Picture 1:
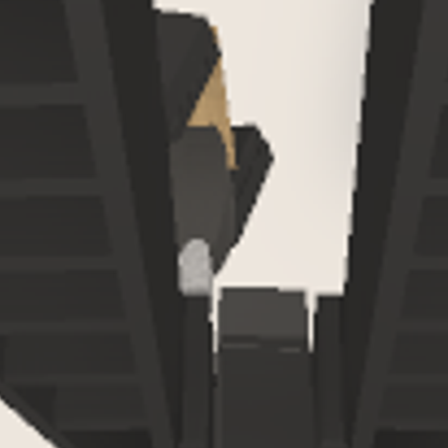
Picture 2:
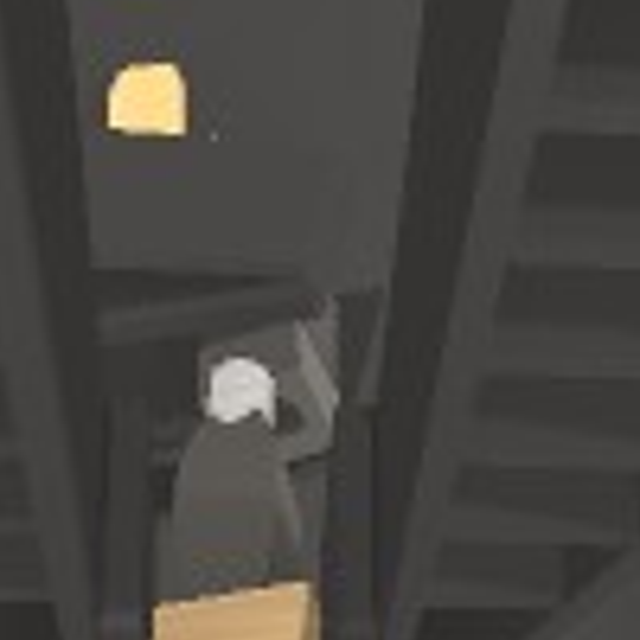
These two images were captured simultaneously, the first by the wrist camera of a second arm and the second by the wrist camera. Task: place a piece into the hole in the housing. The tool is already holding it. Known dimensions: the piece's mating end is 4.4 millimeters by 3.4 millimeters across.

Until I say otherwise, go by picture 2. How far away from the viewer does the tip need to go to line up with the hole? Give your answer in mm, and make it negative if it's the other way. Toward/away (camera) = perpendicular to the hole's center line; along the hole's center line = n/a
5.5
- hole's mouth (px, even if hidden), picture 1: x=260, y=317
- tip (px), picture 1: x=197, y=301
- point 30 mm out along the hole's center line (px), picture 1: x=255, y=118
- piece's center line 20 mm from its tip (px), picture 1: x=200, y=164
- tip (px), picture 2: x=240, y=382
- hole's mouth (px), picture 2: x=270, y=423
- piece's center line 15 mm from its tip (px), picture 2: x=238, y=526
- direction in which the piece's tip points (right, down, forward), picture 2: [0.03, -0.77, 0.63]
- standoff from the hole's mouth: 2.0 mm
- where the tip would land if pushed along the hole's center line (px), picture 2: x=241, y=364
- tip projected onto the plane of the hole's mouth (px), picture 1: x=197, y=316
